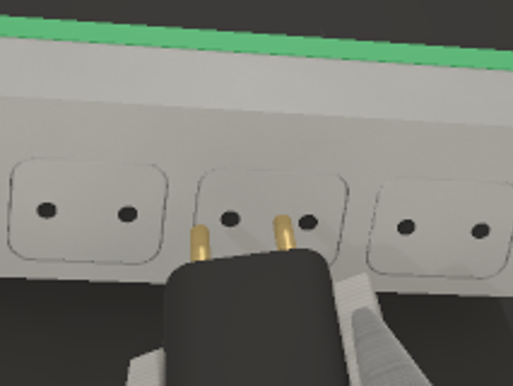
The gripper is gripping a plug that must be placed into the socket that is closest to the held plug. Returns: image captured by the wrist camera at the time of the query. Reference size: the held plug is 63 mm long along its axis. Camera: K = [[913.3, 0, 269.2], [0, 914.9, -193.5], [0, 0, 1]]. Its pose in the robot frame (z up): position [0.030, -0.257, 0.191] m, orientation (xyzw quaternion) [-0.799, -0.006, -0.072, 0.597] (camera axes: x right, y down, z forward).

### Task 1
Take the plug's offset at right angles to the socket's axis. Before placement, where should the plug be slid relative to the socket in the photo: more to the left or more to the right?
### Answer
It should be slid more to the right.

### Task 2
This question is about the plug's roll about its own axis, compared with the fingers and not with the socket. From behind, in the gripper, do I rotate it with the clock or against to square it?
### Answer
against

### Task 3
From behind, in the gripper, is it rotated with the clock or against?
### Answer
with

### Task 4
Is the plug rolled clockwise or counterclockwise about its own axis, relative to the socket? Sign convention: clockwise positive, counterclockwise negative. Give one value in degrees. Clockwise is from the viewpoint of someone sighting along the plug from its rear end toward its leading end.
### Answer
-10.0

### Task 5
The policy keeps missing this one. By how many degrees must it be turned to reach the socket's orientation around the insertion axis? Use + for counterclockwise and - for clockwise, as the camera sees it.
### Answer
-10.0°

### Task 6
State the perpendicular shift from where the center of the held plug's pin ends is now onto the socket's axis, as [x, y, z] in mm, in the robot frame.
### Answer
[8.2, 0.0, -6.8]

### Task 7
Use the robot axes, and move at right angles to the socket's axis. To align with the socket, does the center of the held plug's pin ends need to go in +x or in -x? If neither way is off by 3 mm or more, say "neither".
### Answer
+x

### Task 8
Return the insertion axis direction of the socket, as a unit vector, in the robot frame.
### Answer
[0.00, 1.00, 0.00]

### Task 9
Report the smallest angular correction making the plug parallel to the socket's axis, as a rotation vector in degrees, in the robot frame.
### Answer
[2, 0, -2]

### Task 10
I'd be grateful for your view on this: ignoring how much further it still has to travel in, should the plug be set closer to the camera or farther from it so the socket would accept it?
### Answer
farther

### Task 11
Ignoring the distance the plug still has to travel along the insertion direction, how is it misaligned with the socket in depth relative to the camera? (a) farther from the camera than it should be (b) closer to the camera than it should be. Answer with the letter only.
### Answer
b

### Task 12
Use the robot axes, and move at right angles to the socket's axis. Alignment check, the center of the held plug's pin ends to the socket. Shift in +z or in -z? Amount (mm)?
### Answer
6.8 mm -z

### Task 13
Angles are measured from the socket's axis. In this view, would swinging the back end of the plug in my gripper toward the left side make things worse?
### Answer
No

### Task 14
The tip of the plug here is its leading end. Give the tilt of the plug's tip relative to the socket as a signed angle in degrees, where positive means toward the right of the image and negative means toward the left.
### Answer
-2.2°

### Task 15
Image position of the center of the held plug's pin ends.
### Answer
(240, 225)

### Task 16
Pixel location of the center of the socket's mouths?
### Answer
(269, 221)

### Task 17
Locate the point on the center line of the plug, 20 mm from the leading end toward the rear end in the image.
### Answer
(248, 292)

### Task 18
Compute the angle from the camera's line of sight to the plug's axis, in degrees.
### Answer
39.8

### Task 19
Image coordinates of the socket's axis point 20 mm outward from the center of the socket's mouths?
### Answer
(276, 286)

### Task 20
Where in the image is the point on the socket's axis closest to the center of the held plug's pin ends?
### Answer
(272, 251)

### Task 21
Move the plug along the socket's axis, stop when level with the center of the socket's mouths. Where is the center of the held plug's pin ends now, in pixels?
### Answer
(238, 195)
